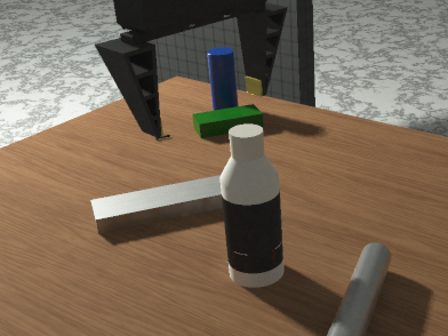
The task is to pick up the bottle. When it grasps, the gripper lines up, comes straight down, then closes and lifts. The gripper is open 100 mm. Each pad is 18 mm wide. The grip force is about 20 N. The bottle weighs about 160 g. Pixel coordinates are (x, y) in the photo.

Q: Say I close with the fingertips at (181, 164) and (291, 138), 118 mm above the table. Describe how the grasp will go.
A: It's held firmly, and lifts cleanly.
